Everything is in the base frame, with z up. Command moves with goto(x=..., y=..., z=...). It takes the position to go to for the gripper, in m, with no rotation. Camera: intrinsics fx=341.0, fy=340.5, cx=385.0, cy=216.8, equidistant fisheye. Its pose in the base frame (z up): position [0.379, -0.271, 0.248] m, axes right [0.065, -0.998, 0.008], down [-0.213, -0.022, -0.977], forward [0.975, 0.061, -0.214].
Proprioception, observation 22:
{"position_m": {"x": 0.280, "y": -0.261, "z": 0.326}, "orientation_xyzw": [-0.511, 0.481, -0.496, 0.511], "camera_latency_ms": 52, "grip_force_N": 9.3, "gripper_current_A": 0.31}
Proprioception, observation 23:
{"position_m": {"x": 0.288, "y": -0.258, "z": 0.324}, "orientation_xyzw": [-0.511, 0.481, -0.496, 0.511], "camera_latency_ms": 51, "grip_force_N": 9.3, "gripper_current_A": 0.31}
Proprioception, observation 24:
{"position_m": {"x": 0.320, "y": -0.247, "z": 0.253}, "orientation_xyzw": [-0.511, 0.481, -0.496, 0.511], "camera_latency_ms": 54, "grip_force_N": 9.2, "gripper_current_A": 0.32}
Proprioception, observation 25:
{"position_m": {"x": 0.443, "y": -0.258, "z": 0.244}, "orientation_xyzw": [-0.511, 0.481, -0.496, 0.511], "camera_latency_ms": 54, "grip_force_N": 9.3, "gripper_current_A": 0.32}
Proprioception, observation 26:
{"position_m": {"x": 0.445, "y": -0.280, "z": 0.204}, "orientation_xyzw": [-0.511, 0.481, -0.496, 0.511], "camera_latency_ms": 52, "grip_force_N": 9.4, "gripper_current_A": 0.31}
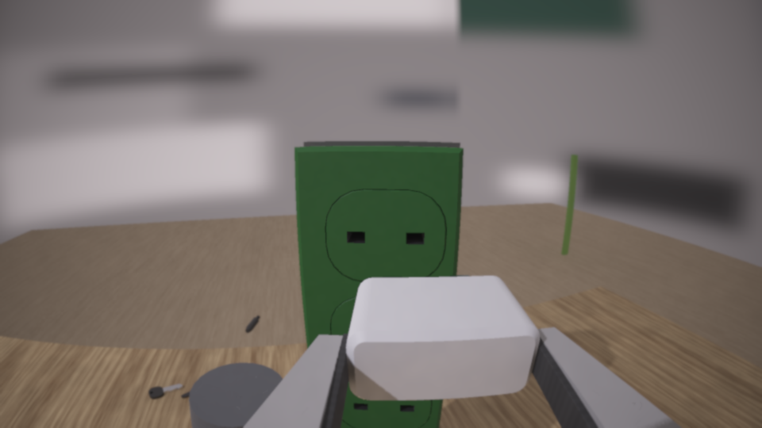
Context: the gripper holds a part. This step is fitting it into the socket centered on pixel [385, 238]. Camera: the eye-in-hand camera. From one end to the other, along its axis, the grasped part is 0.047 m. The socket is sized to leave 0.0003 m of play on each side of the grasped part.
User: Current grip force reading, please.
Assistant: 9.4 N
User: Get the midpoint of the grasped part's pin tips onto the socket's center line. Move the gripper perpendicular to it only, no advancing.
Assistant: goto(x=0.445, y=-0.266, z=0.213)
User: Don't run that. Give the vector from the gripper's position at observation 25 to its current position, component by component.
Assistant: {"x": 0.002, "y": -0.022, "z": -0.040}
